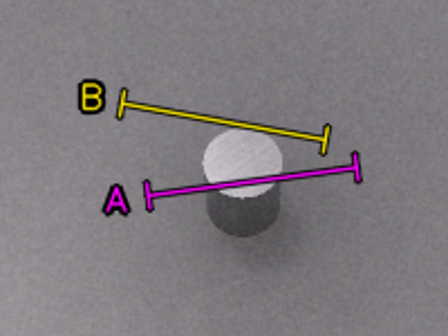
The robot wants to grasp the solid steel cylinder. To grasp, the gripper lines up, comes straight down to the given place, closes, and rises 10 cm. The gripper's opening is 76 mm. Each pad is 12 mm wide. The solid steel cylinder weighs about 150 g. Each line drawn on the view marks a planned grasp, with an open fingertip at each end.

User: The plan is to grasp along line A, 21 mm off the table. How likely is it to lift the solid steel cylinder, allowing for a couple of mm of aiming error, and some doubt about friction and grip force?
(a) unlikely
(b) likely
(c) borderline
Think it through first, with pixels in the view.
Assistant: Open fingertips: (148, 195) and (356, 167)
Way in: clear.
The fingers overlap it by 9 mm from their tips.
Width at the pads: 27 mm
Once gripped, the pads press on it head-on.
Weight: about 150 g
Center of mass: (243, 184), 3 mm horizontally from the middle of where it's gripped
The pads can hold that.
Answer: b
